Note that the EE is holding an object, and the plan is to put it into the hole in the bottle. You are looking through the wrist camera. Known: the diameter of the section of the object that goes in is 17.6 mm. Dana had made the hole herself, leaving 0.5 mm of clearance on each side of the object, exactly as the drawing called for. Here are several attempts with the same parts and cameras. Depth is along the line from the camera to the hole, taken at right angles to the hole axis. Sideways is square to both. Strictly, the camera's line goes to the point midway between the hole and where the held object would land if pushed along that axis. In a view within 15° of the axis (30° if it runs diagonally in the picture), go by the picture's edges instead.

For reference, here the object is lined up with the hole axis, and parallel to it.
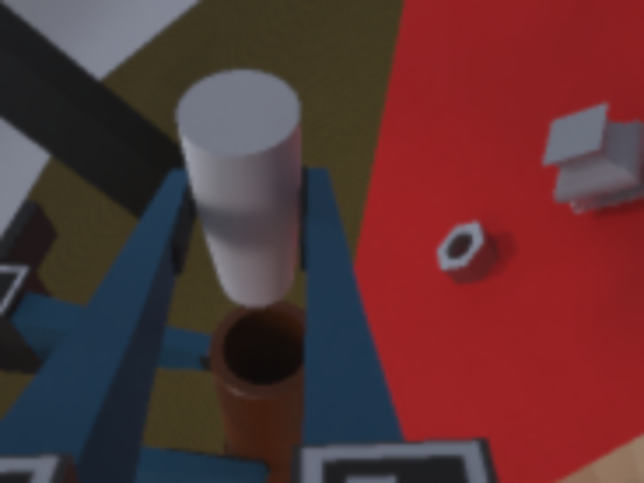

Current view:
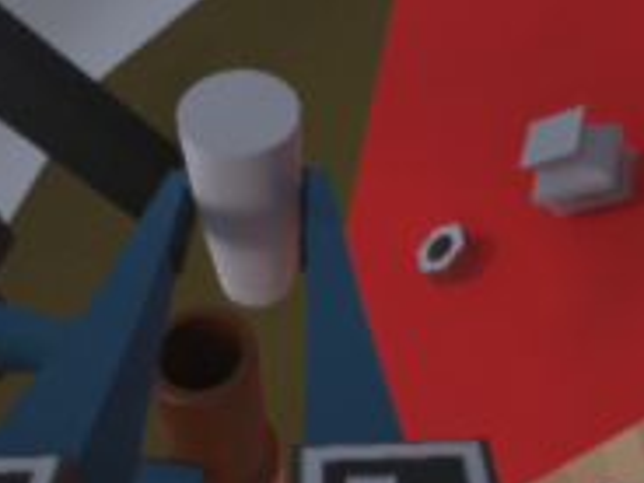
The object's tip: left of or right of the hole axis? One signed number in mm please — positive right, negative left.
14
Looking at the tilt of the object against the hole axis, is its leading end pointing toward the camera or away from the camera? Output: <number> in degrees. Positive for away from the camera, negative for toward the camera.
0
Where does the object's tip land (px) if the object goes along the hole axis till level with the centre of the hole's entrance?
[266, 351]
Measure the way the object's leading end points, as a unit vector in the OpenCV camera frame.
[-0.03, 0.67, 0.74]

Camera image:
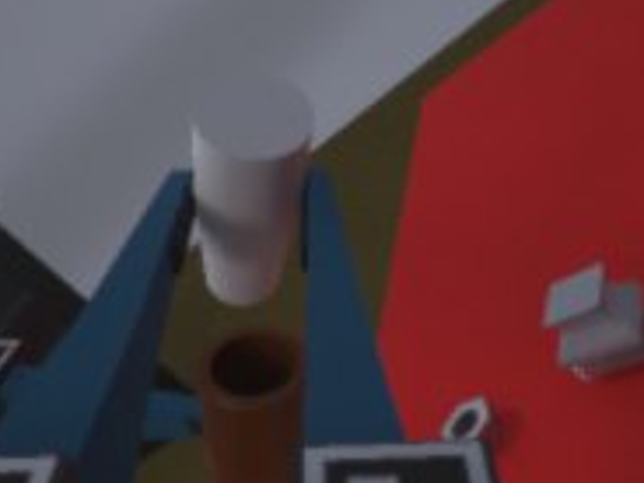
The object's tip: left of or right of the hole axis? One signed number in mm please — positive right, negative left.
-1
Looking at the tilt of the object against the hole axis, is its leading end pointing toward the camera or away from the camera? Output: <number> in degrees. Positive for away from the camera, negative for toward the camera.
18
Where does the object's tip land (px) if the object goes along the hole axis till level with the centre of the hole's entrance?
[251, 379]
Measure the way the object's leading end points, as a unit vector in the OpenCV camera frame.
[-0.15, 0.65, 0.74]

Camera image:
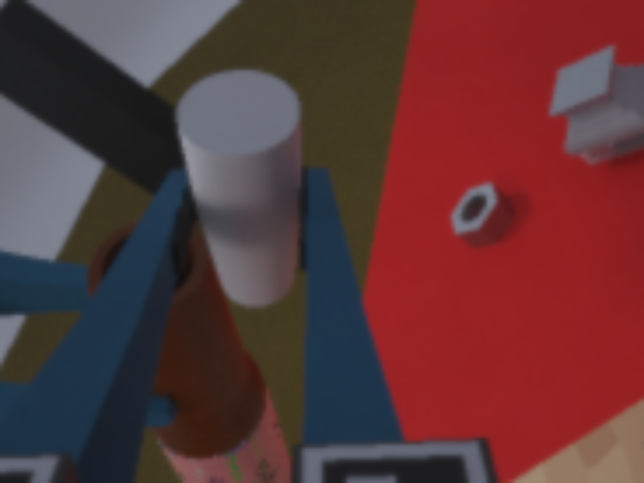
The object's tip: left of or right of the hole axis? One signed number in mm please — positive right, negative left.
19
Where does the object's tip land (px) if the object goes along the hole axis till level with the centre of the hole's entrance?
[258, 278]
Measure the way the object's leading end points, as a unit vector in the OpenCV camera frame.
[-0.03, 0.67, 0.74]

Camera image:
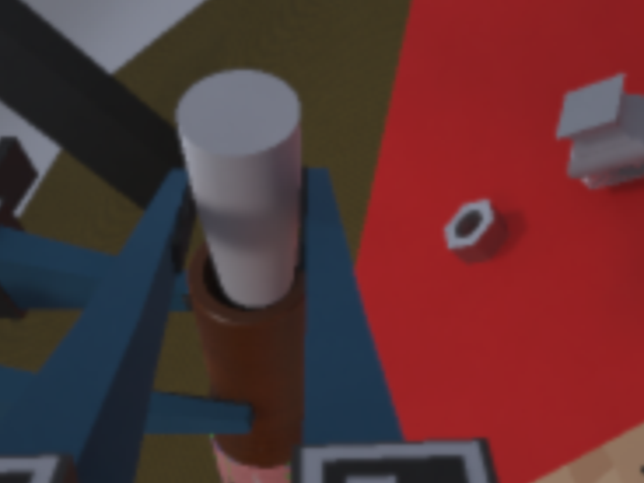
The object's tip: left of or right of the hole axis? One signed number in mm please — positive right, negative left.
1
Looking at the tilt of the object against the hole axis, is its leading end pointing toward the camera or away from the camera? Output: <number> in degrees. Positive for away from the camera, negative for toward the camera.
0
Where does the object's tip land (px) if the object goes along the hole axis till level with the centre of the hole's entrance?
[257, 276]
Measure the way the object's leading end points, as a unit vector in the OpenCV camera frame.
[-0.03, 0.67, 0.74]

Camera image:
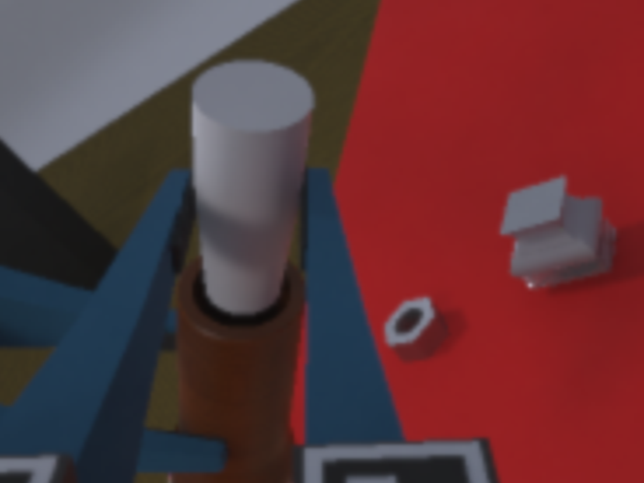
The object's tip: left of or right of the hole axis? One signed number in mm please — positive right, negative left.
0
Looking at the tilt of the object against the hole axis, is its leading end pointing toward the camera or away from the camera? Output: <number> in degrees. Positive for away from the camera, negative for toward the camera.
0
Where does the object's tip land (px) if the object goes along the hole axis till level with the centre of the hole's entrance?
[243, 288]
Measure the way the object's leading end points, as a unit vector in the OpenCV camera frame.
[-0.13, 0.76, 0.63]
